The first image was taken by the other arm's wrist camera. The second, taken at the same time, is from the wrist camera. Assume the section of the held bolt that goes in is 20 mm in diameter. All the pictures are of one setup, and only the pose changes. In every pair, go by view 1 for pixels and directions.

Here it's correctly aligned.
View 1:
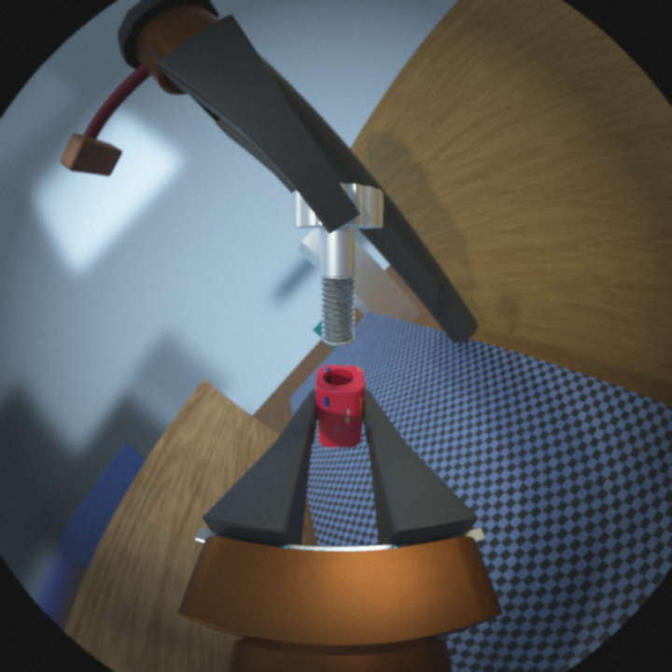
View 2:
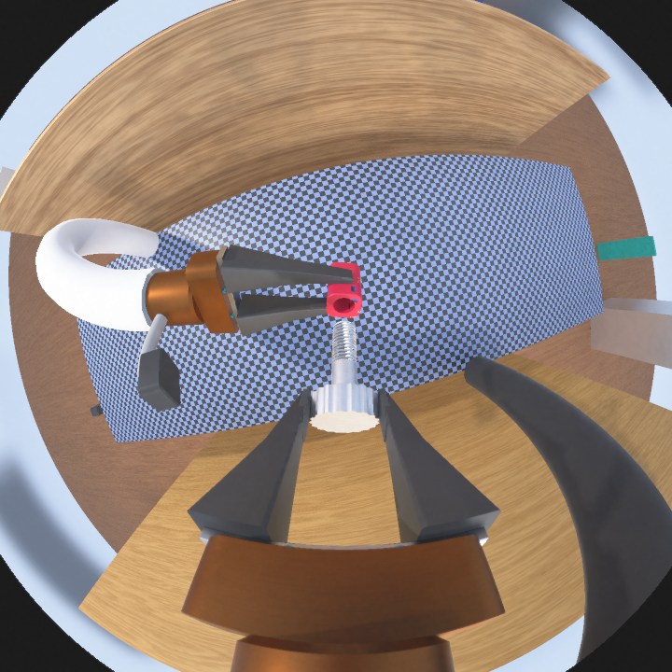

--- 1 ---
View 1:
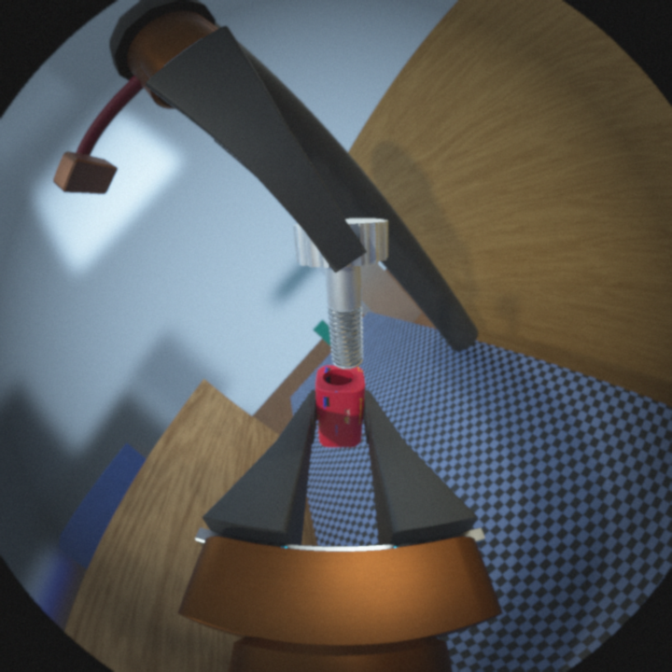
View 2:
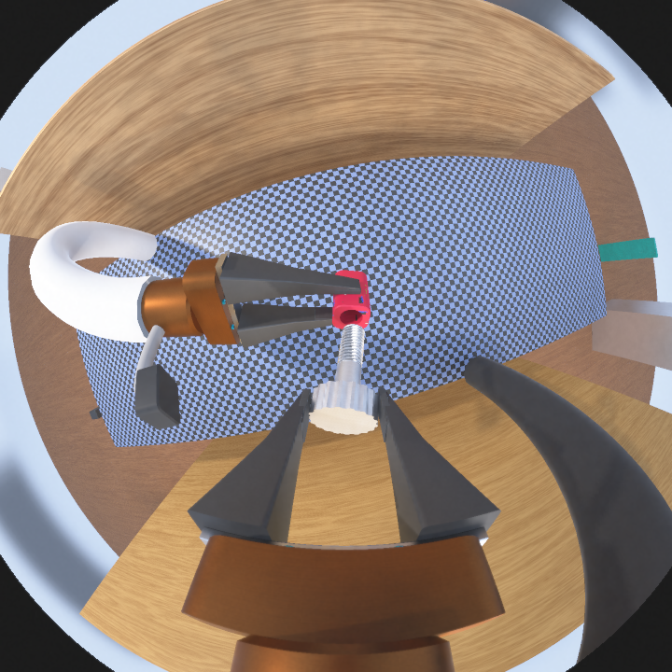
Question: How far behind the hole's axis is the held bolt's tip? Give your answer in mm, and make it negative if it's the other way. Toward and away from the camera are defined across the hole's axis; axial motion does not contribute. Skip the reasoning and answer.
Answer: 2.5
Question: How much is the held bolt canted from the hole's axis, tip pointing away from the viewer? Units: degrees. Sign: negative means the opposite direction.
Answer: 7
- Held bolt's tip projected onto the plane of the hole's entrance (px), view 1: (347, 374)
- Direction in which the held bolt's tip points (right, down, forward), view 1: [0.06, 0.87, 0.49]

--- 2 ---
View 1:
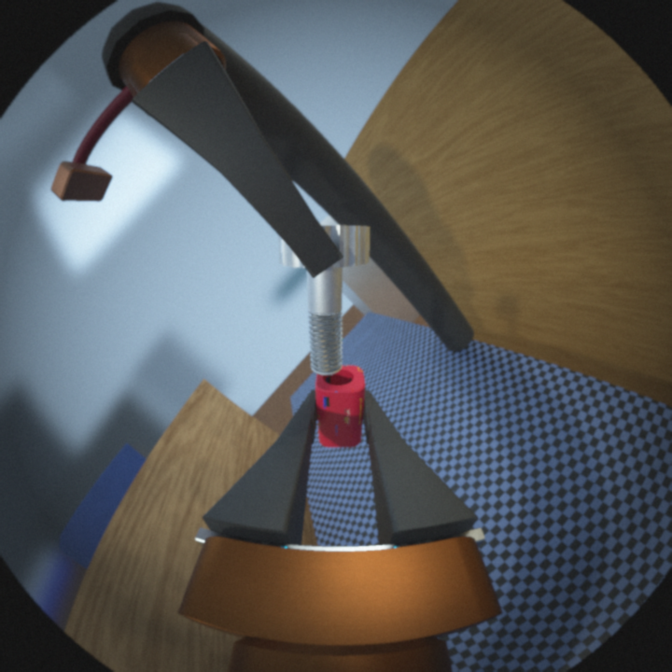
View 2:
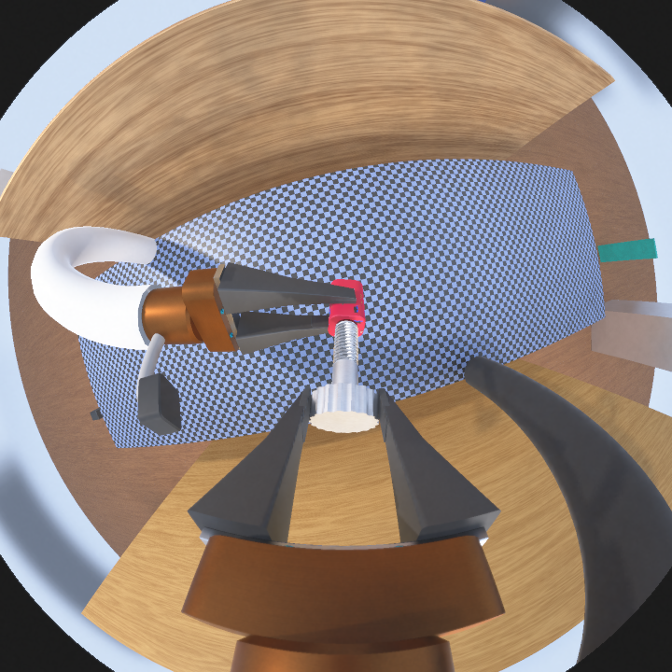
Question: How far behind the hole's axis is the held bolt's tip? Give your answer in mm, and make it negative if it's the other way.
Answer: -0.6
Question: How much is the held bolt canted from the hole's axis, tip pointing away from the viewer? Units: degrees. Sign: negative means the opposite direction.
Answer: 2
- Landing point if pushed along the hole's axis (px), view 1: (326, 377)
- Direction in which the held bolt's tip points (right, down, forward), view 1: [0.00, 0.91, 0.41]

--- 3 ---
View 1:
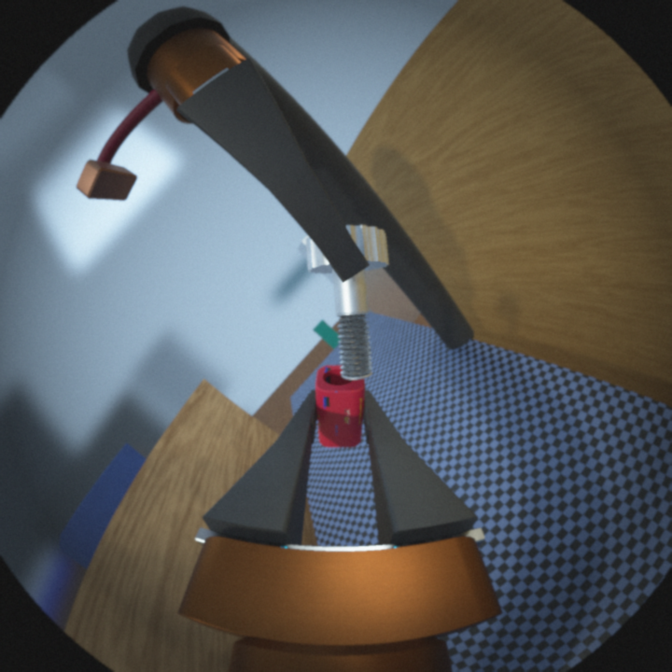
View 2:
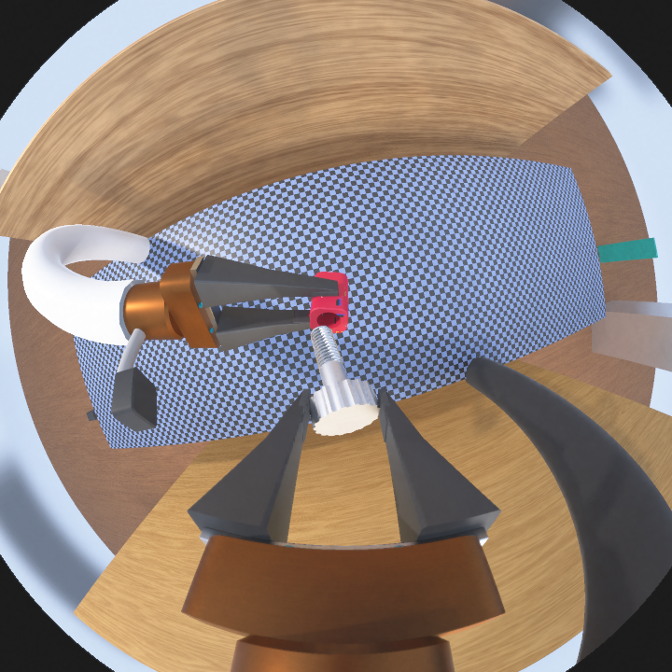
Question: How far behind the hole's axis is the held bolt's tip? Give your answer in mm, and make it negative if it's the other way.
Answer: -5.7
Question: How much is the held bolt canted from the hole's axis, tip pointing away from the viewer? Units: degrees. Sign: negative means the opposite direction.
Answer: -15
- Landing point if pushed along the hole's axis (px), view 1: (356, 381)
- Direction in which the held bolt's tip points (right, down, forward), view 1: [0.08, 0.99, 0.13]

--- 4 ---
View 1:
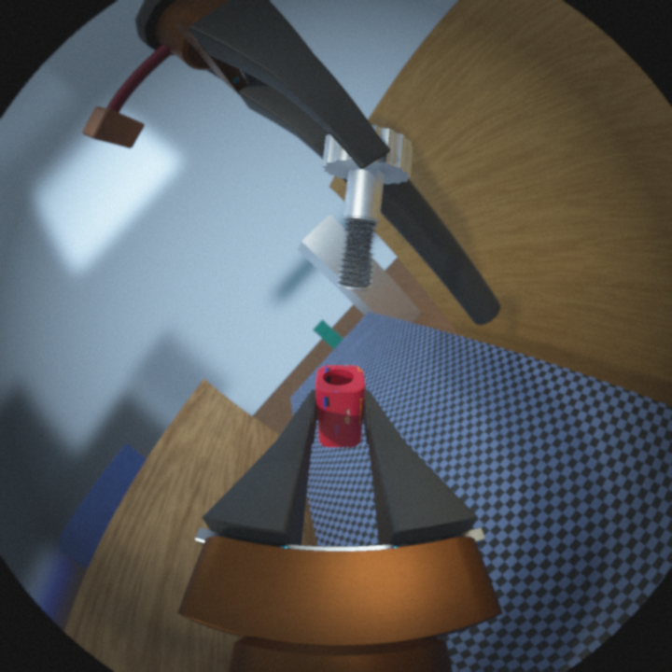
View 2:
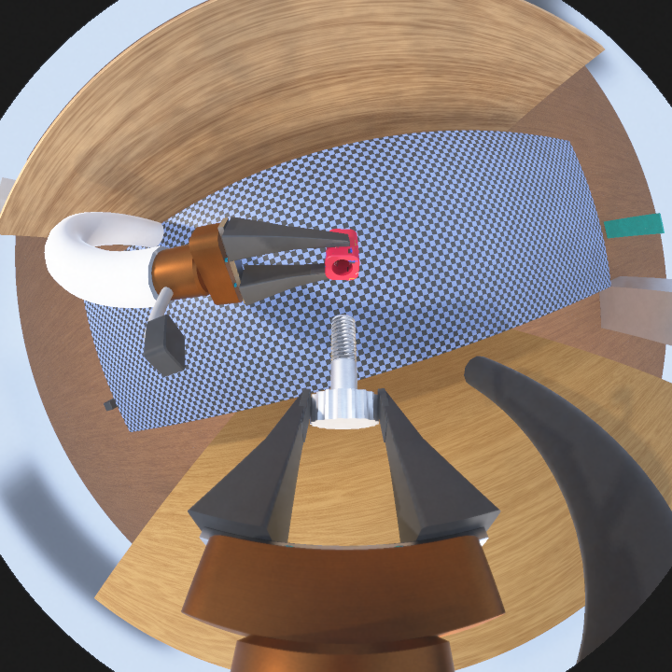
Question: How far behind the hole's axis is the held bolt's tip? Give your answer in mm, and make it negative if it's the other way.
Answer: 1.1
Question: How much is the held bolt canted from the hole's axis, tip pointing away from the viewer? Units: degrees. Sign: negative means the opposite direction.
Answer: -1
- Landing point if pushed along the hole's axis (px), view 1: (352, 376)
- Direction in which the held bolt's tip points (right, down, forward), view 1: [-0.10, 0.92, 0.37]

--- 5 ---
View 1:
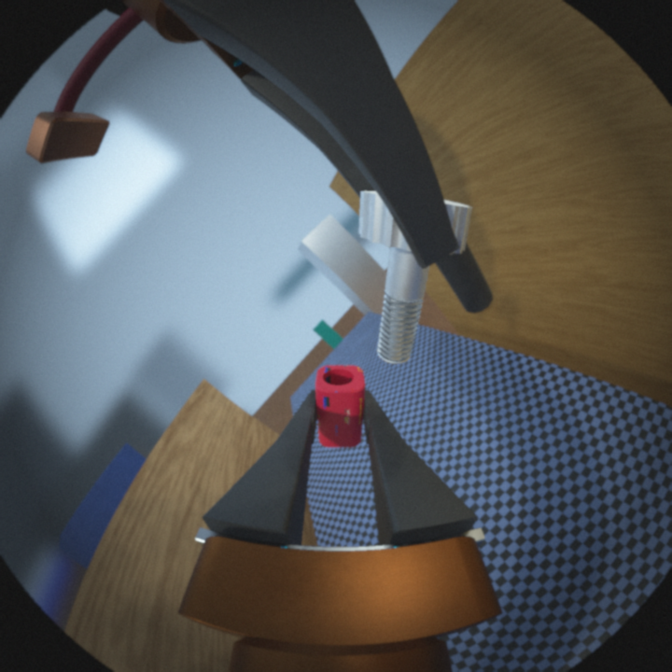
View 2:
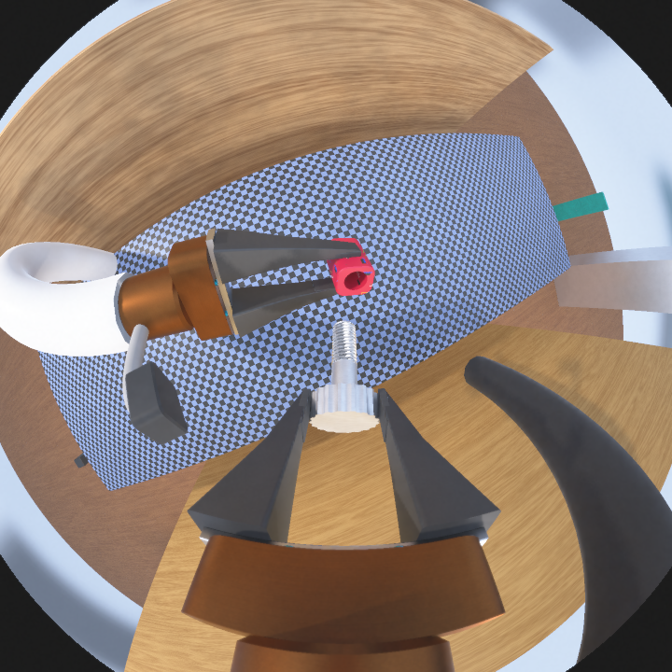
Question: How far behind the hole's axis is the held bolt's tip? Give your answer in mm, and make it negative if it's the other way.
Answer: -9.1
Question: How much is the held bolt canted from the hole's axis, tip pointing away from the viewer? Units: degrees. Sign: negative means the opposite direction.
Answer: 13
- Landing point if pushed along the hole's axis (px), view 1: (390, 387)
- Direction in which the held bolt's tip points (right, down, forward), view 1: [-0.02, 0.81, 0.58]
